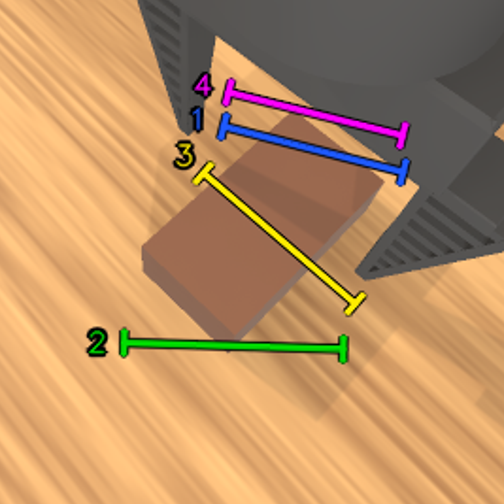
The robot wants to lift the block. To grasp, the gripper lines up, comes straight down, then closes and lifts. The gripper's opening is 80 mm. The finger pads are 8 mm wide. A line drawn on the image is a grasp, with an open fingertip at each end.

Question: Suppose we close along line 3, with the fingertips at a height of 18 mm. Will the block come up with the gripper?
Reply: Yes.
